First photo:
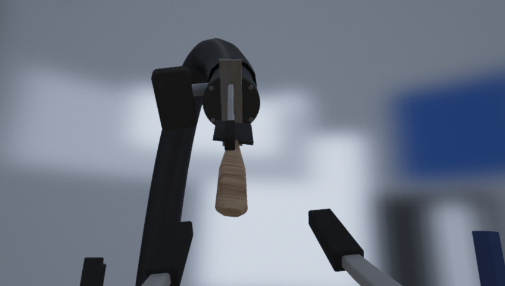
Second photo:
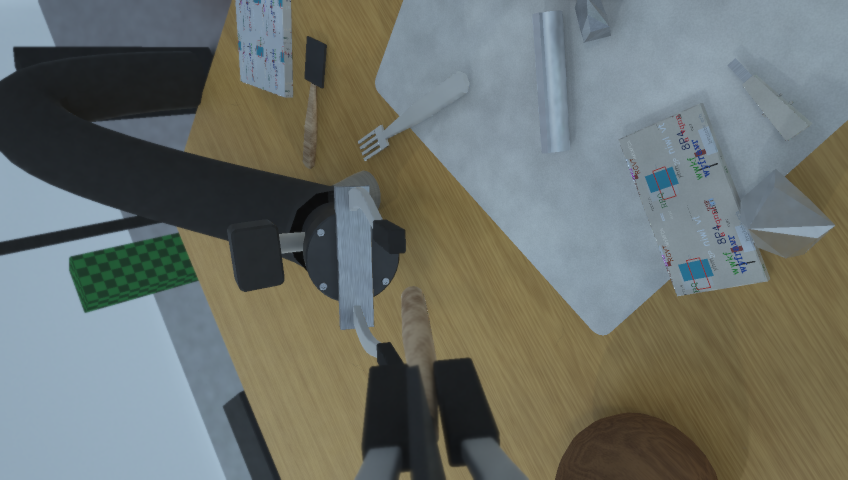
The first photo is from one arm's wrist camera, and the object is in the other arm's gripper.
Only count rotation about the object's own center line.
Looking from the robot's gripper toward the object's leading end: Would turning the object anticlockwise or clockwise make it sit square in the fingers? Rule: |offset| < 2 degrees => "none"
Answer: Clockwise

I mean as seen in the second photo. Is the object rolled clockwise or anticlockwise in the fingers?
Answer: Anticlockwise
